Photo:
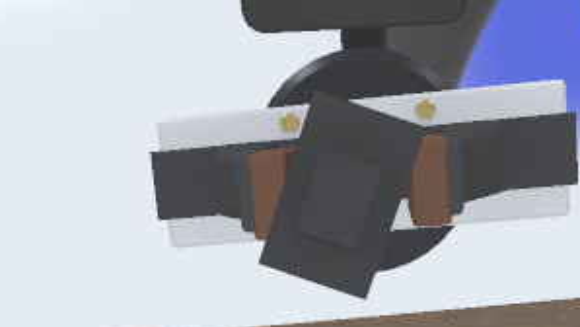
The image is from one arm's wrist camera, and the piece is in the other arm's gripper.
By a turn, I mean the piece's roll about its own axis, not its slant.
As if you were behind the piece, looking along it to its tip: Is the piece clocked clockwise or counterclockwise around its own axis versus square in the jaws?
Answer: counterclockwise
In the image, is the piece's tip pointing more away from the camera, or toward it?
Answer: toward
